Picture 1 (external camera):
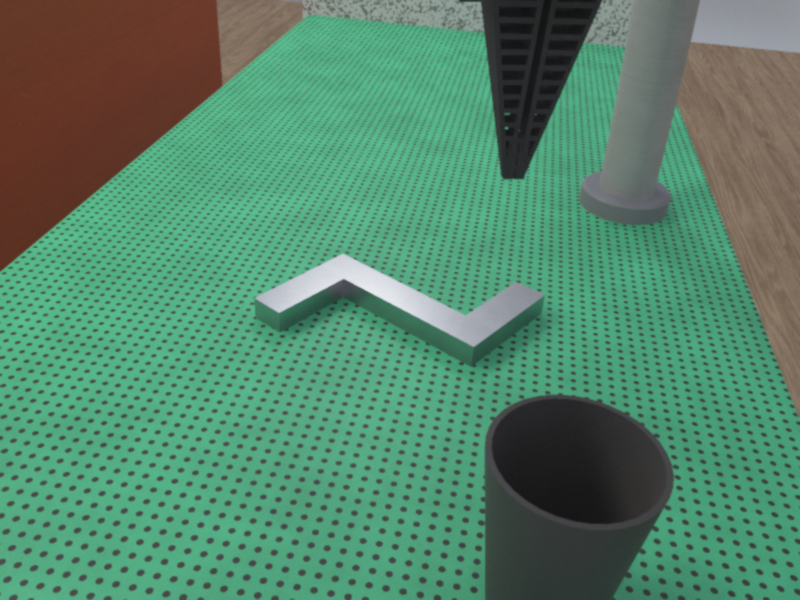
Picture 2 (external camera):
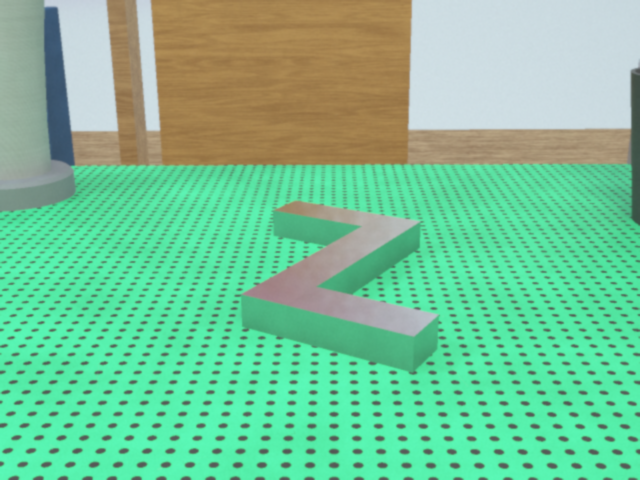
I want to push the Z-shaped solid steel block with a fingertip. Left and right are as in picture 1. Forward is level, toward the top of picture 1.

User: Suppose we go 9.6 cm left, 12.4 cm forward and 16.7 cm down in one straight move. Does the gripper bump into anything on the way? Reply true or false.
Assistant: true
